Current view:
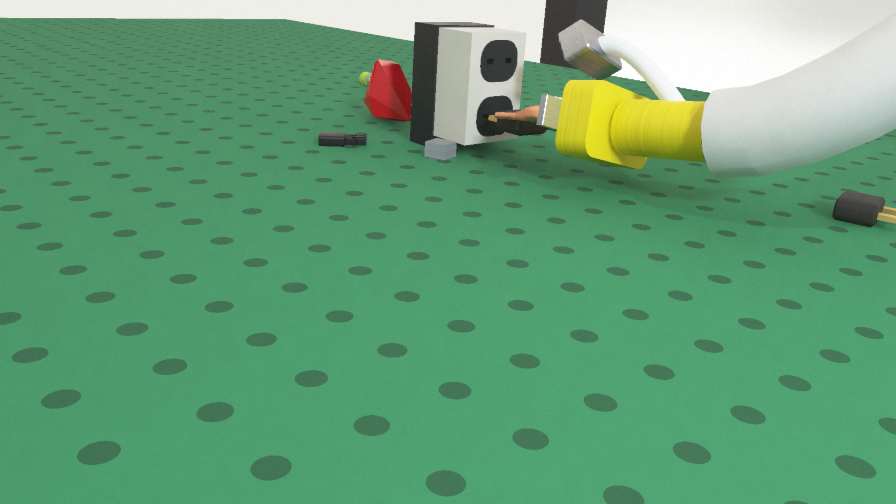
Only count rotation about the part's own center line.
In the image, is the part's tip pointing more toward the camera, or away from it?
away
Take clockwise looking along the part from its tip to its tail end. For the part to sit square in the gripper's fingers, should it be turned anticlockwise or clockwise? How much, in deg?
15° anticlockwise
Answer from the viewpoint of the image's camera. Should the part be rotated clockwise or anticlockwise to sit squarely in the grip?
clockwise
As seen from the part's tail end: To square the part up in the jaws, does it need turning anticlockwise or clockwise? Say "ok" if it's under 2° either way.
clockwise
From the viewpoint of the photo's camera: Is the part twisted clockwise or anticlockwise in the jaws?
anticlockwise
